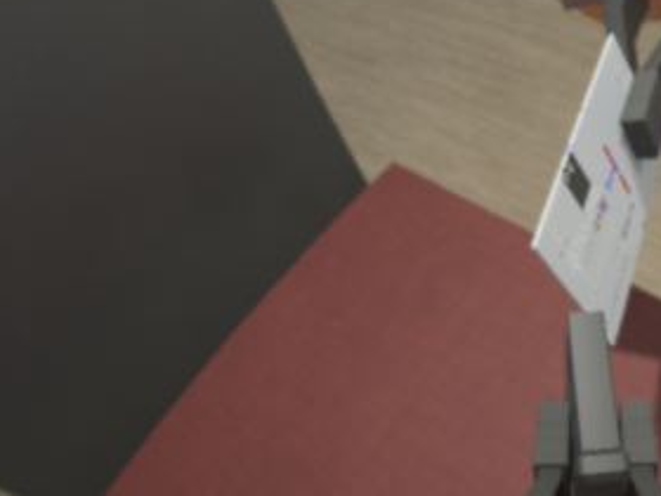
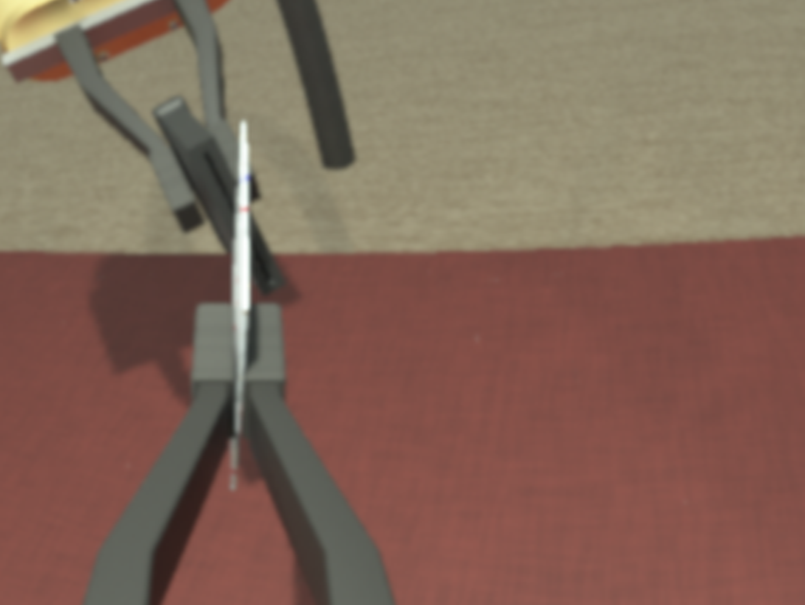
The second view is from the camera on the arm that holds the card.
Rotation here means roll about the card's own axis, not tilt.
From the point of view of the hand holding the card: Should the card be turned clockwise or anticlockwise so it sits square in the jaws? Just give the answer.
Anticlockwise
